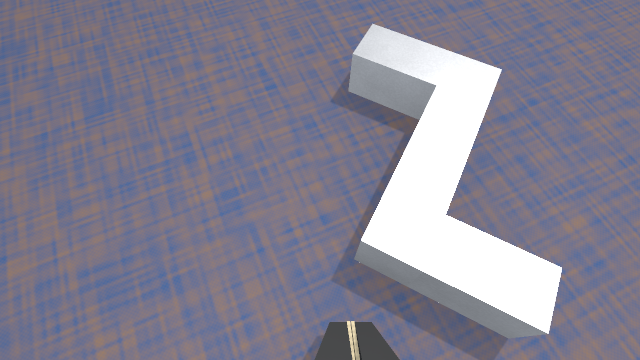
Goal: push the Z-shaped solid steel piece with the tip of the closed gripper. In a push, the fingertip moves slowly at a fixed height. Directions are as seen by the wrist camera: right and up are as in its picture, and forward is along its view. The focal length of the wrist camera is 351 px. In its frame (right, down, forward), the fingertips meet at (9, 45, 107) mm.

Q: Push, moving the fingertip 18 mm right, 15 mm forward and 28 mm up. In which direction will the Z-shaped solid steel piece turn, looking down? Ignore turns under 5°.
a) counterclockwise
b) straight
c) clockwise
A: b

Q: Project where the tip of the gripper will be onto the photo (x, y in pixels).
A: (399, 230)

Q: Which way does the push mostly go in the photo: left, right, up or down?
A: up

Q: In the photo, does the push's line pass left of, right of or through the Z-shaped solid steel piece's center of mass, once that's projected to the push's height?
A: Through it
